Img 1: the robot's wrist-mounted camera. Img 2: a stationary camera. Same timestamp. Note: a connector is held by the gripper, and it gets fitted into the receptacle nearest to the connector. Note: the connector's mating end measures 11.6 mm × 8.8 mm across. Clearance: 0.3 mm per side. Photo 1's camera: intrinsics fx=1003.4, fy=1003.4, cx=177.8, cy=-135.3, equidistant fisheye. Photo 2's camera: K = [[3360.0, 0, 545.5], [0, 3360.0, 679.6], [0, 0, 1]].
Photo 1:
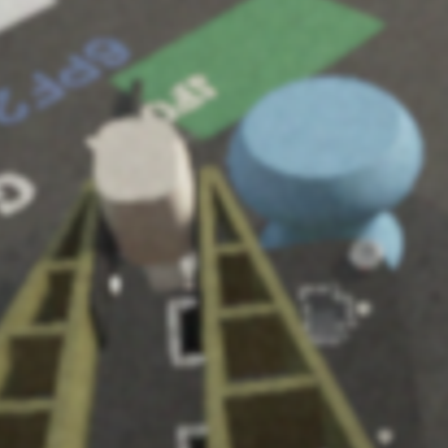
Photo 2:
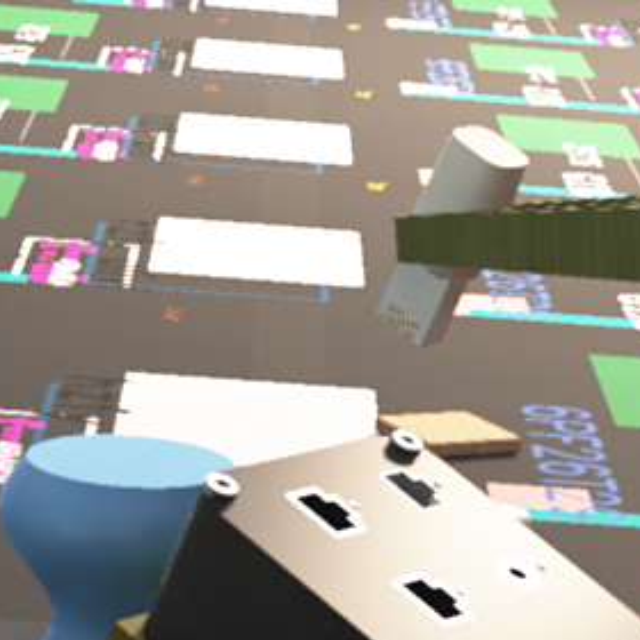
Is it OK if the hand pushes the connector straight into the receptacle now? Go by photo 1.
Yes. It's lined up and straight, so push it straight in.
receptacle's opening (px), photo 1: x=193, y=331
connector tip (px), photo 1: x=169, y=258
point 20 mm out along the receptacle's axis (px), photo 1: x=183, y=300
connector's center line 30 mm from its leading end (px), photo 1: x=146, y=187
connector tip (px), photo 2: x=407, y=328
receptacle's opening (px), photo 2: x=326, y=512
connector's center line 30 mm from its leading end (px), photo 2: x=470, y=192
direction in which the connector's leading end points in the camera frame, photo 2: [-0.40, 0.78, 0.48]
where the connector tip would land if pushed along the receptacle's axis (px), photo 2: x=325, y=511
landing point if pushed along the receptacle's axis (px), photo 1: x=193, y=330
